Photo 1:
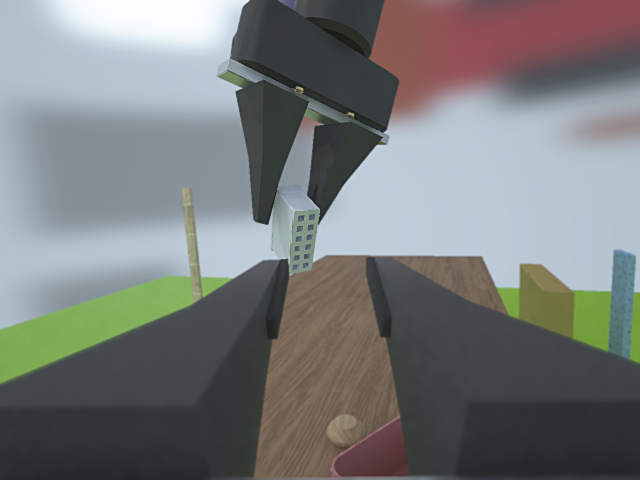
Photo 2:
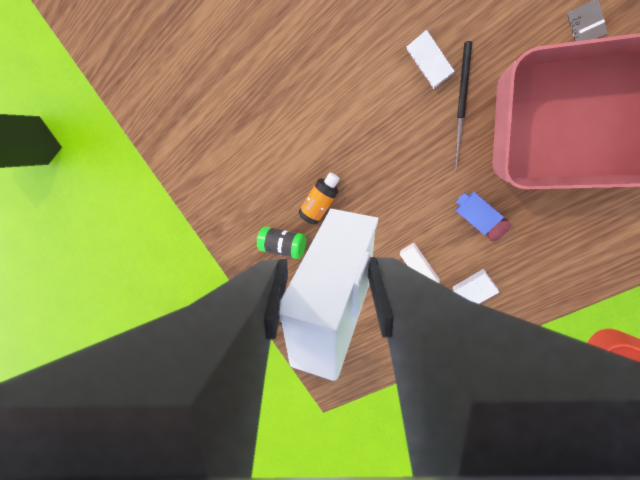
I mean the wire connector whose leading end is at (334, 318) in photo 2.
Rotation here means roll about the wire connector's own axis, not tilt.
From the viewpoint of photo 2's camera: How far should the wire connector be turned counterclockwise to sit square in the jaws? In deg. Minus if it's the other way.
20
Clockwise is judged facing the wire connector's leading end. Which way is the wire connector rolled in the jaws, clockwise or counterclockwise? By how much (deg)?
Counterclockwise, 20 degrees
